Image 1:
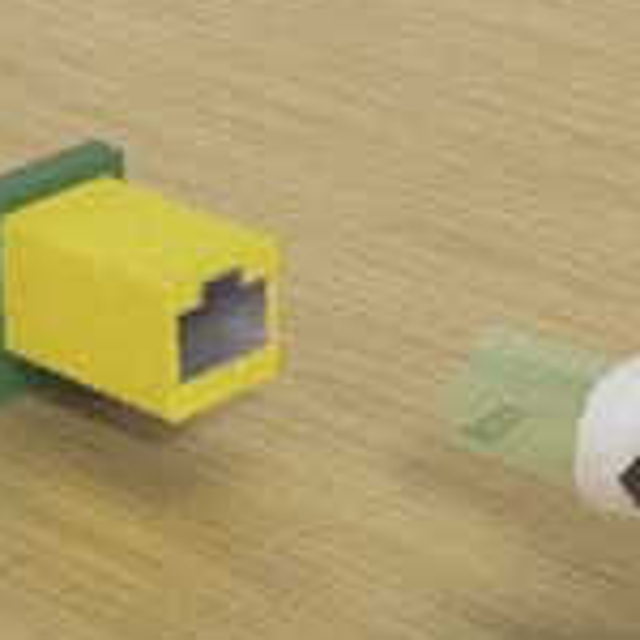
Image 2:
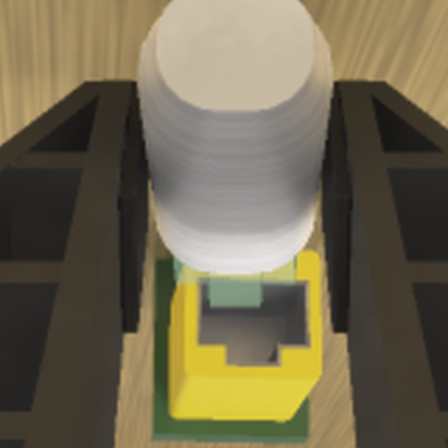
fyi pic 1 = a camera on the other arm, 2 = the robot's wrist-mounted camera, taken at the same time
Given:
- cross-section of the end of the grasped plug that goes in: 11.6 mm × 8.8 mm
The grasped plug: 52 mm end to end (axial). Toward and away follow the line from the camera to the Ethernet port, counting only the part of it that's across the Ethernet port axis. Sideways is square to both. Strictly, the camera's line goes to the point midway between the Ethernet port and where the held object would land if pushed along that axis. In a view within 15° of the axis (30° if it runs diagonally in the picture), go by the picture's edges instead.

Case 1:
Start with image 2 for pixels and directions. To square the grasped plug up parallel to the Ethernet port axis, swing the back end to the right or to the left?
Right
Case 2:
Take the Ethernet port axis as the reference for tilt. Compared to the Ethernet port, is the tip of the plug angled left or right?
Right.
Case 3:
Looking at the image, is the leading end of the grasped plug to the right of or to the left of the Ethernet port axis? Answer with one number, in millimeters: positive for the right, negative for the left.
-4.3
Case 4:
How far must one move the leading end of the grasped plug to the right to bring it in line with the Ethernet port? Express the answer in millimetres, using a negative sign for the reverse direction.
4.3
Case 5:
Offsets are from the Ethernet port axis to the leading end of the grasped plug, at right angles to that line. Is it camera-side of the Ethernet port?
Yes.
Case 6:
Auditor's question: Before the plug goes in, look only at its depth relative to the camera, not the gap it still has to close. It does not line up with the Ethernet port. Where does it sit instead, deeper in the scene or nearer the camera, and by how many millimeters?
Nearer the camera, 3.3 mm
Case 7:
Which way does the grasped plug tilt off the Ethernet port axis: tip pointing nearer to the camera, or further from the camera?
Further
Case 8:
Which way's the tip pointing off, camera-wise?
Away from the camera.
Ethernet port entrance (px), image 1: (222, 329)
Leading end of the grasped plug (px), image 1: (477, 386)
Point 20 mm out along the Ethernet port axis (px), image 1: (374, 390)
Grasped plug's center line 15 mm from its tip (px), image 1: (613, 428)
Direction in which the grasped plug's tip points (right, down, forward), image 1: [-0.80, -0.31, 0.51]
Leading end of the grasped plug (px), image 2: (235, 251)
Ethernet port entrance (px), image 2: (253, 312)
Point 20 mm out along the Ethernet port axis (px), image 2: (276, 263)
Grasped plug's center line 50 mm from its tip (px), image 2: (235, 55)
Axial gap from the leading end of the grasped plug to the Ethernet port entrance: 28.2 mm
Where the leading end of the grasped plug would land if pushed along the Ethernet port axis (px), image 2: (207, 322)
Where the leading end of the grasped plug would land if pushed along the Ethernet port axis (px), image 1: (259, 300)
